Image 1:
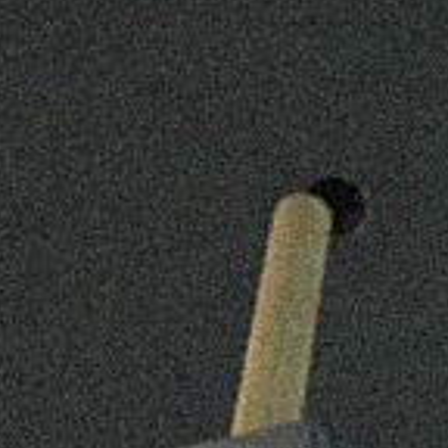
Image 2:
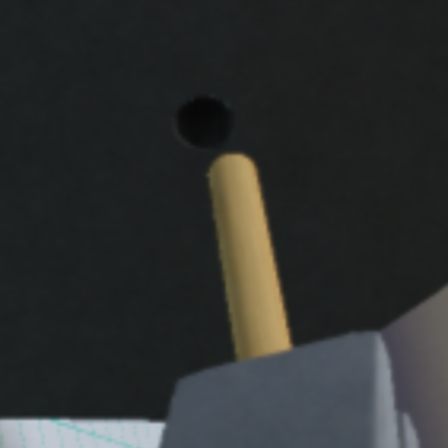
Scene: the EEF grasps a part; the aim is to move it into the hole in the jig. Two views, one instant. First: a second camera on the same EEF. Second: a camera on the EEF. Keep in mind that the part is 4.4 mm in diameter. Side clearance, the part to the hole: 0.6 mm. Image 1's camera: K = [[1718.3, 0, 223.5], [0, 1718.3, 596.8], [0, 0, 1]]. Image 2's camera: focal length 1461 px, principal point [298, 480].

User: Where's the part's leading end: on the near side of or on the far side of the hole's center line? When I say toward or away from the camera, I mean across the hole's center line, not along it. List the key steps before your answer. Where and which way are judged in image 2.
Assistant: Image 2: tip at [232, 175], hole at [204, 123]
Image 1: tip at [302, 219], hole at [332, 210]
Let g be the gap along the axis, d the offset away from image 2's camera, and s the offset to the right in image 2
s ≈ 2.4 mm
In image 2 it looks 4.7 mm out along the axis: 0.52 g + 0.85 d - 0.01 s = 4.7
In image 1 it looks 0.7 mm out along the axis: 0.48 g - 0.88 d - 0.02 s = 0.7
Solving: g = 5.5 mm, d = 2.2 mm
Answer: Far side
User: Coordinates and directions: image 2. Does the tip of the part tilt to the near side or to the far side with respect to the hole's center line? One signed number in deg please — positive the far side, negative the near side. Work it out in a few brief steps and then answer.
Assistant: Tip at [232, 175]
20 mm back along its center line: [254, 298]
If it were straight, that would be at [239, 308]
The difference has a component of 8.7 px to the near side
At about 9.46 px/mm, that's 8.7 / 9.46 = 0.9 mm
Its rear end leans asin(0.9 / 20) = 3° that way, so its tip points to the far side
Answer: +3
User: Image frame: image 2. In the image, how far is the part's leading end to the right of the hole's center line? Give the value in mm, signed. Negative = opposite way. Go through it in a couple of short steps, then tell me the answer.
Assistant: Tip at [232, 175], hole at [204, 123]
Gap along the axis ≈ 5.5 mm
Pushed straight in, it lands at [230, 142]
Its miss has a component of 24.8 px right
Scale that way ≈ 10.53 px/mm
Offset = 24.8 / 10.53 = 2.4 mm
Answer: +2.4
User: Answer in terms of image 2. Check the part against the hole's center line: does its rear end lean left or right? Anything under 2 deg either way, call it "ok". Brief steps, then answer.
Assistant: Tip at [232, 175]
20 mm back along its center line: [254, 298]
If it were straight, that would be at [239, 308]
The difference has a component of 15.1 px right
At about 12.04 px/mm, that's 15.1 / 12.04 = 1.3 mm
Its rear end leans asin(1.3 / 20) = 4° that way, so its tip points left
Answer: Right
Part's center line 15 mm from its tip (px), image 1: [283, 329]
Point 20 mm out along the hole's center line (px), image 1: [328, 344]
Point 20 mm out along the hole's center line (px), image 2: [208, 249]
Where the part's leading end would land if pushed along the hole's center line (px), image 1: [304, 185]
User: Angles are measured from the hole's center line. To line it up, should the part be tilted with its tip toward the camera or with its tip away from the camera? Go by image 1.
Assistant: Tilt it 3° with its tip away from the camera.
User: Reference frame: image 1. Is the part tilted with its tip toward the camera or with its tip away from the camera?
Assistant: It's tilted 3° with its tip toward the camera.
